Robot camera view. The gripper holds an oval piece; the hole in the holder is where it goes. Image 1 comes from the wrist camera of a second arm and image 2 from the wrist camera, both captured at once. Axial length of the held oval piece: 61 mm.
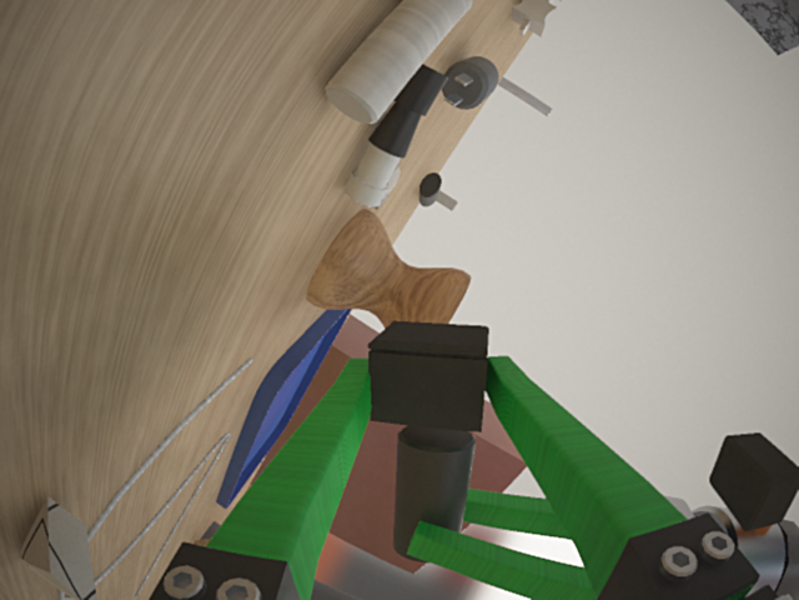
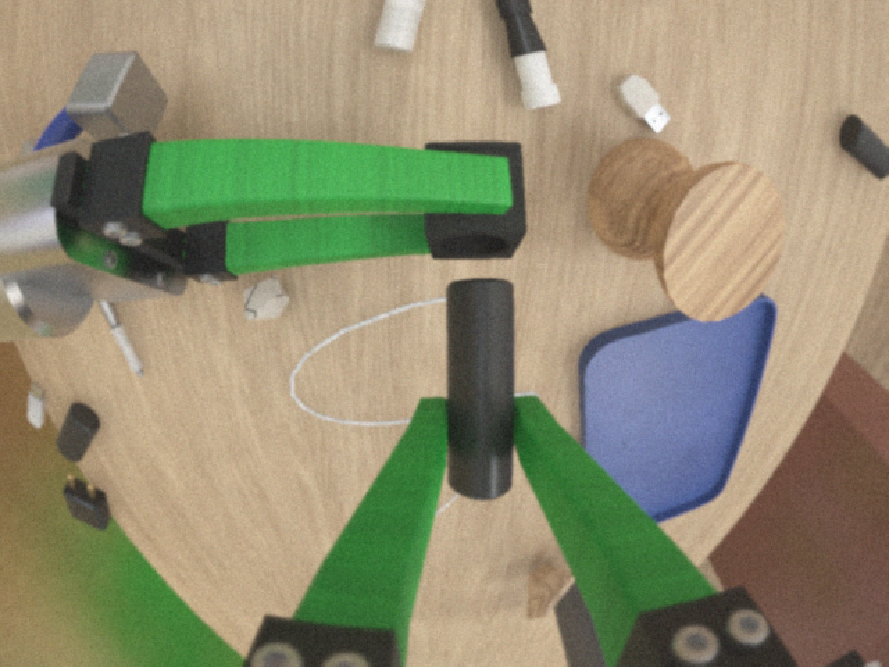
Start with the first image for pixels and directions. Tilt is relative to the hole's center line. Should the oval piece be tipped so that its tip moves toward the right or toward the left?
Its tip should move toward the left.

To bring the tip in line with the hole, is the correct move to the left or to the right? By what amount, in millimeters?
Left, 2.2 mm

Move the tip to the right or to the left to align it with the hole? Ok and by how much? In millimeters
Left, 2.2 mm

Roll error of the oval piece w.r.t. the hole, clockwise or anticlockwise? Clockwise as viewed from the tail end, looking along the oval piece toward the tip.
Clockwise

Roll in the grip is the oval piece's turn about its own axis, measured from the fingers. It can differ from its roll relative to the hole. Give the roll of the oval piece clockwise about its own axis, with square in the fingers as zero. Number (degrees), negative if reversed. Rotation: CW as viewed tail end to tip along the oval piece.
5

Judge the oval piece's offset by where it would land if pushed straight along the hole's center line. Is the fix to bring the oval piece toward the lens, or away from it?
Toward the lens, 1.1 mm.

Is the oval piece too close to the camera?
No.

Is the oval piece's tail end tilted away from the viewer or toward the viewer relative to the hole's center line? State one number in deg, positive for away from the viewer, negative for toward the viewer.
0

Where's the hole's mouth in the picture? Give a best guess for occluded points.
(431, 408)

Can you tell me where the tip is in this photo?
(437, 434)

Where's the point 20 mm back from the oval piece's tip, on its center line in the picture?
(432, 478)

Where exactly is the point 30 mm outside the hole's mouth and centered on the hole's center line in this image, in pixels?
(429, 477)

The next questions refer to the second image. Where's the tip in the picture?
(479, 283)

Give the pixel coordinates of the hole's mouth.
(473, 247)

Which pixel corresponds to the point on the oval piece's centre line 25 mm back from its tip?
(480, 368)

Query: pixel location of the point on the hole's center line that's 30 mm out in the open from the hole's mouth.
(475, 347)

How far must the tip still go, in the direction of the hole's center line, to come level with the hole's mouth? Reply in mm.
11.1 mm

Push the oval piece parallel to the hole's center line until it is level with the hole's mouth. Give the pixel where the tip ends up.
(478, 246)

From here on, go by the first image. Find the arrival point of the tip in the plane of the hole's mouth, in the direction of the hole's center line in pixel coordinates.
(438, 407)
